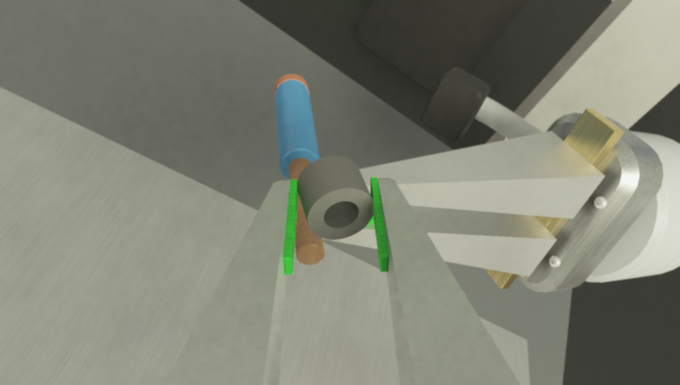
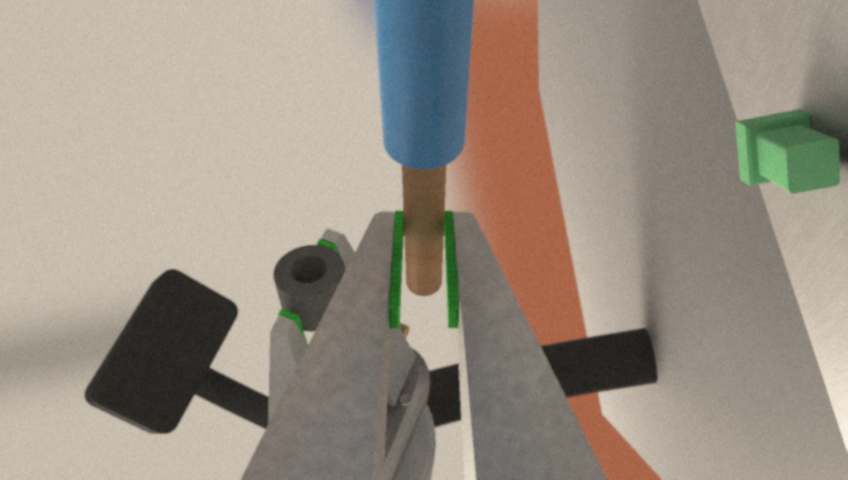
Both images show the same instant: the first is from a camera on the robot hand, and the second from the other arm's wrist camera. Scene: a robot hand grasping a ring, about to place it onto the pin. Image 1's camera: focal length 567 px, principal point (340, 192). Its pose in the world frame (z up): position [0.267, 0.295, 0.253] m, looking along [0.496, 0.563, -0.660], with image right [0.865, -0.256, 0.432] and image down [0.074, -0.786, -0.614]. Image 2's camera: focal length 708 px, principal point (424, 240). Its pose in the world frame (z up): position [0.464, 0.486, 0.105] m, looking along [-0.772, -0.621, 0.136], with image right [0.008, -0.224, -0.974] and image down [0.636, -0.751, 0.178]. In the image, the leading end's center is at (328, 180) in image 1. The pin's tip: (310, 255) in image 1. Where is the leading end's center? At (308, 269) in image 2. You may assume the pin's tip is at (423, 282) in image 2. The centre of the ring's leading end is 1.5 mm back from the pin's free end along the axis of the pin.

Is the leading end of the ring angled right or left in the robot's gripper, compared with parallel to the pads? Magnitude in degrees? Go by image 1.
left, 13.1 degrees

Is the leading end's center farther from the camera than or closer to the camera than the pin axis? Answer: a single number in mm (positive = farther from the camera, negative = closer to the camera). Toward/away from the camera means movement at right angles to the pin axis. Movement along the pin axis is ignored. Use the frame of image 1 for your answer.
-26.8

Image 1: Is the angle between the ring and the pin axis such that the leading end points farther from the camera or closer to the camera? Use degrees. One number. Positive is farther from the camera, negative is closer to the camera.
-5.6

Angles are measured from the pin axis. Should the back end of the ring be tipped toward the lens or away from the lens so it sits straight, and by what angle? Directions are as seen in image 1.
Toward the lens, 5.6°

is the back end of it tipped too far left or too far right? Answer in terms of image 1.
right

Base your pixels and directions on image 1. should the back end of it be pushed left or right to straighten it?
left
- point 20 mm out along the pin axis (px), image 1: (316, 307)
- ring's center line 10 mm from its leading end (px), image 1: (338, 206)
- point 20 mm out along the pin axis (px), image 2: (423, 324)
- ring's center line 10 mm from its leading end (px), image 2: (314, 296)
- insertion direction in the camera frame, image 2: [0.00, -0.59, -0.81]
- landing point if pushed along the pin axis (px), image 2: (307, 265)
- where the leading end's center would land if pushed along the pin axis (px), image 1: (328, 177)
